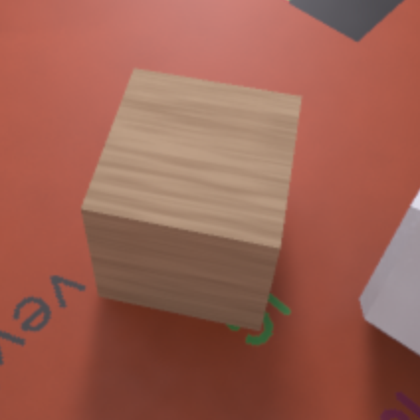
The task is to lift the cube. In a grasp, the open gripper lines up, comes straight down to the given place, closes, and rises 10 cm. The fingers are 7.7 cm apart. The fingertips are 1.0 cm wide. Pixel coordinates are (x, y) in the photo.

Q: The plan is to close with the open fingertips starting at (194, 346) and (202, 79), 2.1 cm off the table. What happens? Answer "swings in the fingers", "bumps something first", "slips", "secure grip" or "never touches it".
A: secure grip
